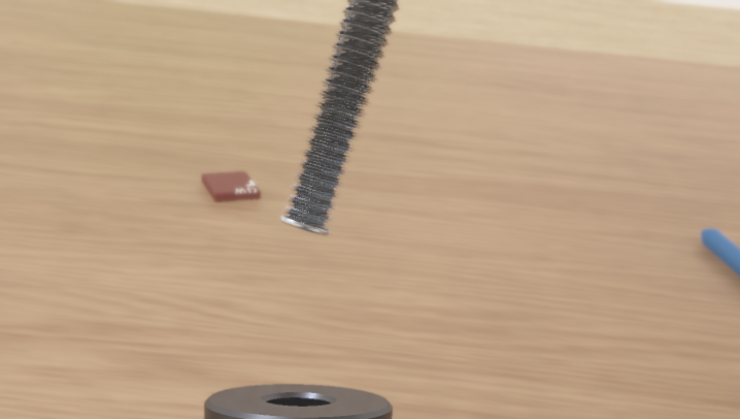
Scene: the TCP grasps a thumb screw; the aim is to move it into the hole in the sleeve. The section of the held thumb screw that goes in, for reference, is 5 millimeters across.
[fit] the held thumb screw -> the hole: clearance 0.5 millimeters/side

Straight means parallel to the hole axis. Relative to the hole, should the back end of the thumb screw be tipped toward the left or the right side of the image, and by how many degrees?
Toward the left side, 15.7 degrees
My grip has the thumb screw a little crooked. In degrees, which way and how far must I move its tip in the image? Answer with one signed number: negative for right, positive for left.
-15.7°
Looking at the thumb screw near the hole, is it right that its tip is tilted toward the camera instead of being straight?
No
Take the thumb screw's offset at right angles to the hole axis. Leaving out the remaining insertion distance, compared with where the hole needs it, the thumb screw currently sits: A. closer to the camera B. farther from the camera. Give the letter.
B
